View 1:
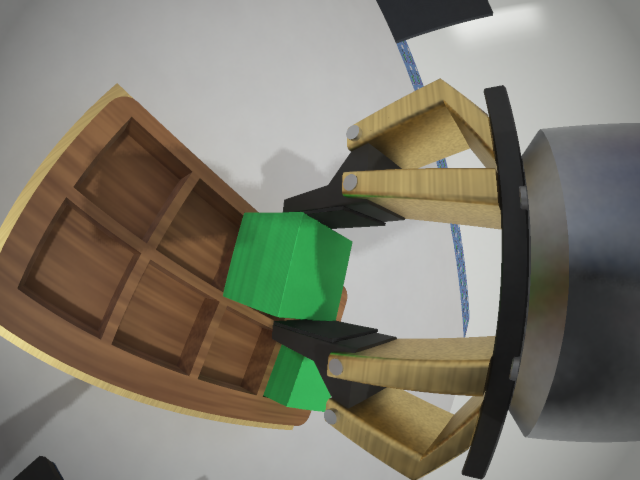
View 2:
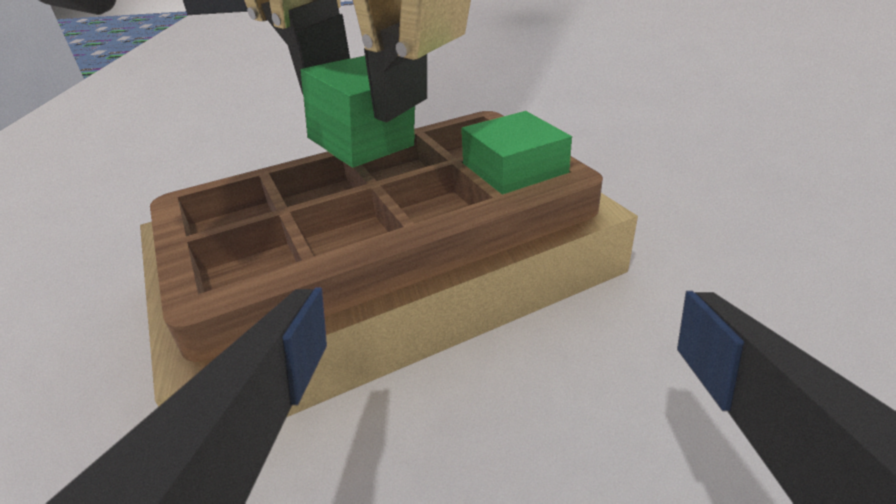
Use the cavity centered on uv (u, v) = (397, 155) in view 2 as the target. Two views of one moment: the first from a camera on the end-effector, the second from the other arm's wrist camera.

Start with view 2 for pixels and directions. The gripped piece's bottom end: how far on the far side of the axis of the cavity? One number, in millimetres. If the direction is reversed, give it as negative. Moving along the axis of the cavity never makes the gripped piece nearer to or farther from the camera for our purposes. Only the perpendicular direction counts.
-5.0
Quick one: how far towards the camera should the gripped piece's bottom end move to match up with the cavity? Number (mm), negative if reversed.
-5.0
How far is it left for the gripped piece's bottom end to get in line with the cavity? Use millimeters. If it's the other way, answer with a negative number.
-15.0
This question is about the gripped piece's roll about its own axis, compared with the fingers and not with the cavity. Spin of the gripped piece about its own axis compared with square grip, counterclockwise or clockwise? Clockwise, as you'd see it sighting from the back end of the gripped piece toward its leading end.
clockwise
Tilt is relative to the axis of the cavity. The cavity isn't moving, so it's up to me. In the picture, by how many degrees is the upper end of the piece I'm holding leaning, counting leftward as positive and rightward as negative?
-7°
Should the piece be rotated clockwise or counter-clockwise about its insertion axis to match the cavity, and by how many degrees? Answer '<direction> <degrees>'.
clockwise 17
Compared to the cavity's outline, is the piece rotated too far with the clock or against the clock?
against
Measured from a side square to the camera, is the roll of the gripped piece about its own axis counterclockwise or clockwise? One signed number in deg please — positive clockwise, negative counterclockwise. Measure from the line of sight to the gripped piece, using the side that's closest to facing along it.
-36
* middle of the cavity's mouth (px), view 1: [271, 279]
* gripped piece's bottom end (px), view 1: [263, 263]
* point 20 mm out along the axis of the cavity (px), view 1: [302, 281]
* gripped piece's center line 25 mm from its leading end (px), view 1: [311, 272]
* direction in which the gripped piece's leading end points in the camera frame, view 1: [-0.80, -0.06, 0.60]
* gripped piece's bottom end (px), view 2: [360, 142]
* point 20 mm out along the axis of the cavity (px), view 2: [392, 113]
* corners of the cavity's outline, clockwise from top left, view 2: [350, 151], [416, 134], [448, 160], [376, 181]
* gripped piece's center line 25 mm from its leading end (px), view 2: [359, 84]
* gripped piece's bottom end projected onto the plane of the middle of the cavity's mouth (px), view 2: [364, 165]
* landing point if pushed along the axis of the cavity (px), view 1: [247, 263]
